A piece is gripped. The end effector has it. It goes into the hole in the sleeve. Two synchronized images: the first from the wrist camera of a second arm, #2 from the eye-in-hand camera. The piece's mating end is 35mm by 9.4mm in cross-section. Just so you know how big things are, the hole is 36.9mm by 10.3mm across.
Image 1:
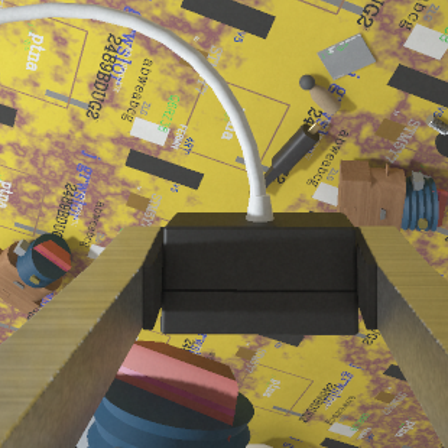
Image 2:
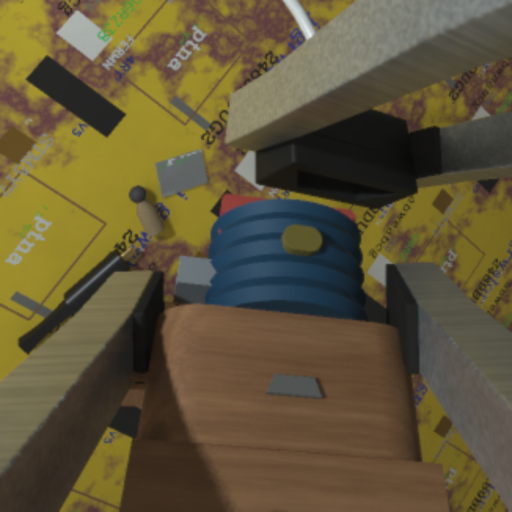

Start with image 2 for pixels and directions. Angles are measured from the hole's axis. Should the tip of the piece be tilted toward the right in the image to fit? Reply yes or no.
no
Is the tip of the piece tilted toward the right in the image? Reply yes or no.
yes
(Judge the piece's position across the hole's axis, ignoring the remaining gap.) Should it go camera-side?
No.
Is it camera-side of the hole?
Yes.
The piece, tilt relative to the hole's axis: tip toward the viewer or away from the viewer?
Away
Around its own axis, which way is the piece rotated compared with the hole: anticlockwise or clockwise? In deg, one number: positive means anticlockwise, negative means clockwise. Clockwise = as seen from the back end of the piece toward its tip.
24
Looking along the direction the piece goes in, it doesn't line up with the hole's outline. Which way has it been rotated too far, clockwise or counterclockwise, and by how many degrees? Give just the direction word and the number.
counterclockwise 24
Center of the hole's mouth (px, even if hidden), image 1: [259, 319]
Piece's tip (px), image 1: [185, 356]
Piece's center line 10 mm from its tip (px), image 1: [176, 402]
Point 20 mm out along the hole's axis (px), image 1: [259, 407]
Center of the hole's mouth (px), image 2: [339, 188]
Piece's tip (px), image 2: [286, 210]
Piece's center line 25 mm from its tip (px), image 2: [284, 305]
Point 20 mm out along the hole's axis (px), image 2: [345, 260]
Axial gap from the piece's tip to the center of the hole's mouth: 9.0 mm
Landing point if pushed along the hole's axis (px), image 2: [284, 178]
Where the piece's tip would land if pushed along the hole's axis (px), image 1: [186, 317]
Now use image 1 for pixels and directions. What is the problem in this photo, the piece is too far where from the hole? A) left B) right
A
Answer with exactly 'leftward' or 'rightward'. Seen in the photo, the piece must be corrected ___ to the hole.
rightward
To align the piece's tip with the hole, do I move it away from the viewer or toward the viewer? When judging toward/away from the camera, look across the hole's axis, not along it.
Toward
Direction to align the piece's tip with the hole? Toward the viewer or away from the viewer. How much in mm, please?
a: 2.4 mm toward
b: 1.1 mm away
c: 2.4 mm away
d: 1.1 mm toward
a
